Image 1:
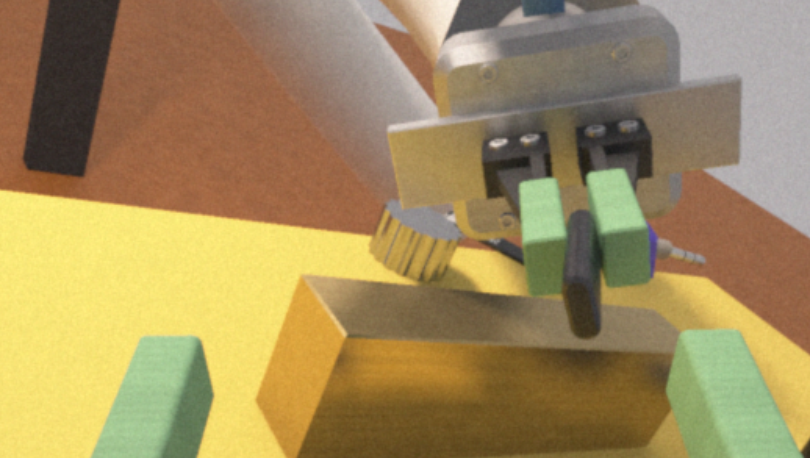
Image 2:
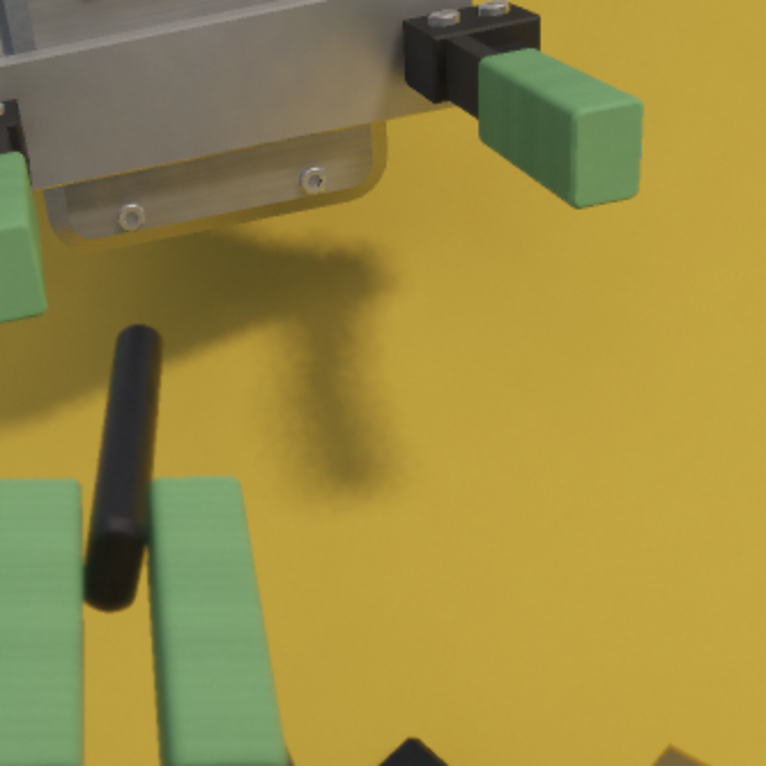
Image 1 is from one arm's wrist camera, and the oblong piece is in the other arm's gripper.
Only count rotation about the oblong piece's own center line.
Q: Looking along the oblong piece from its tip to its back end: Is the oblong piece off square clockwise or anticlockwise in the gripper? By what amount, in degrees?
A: 7 degrees anticlockwise
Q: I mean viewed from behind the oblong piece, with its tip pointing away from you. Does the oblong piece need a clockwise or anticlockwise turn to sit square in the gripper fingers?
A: Anticlockwise
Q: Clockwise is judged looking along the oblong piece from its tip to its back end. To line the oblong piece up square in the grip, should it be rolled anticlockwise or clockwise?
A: Clockwise
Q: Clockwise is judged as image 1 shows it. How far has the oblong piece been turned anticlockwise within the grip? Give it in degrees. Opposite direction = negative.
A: 7
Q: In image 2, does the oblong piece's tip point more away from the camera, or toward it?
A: Away
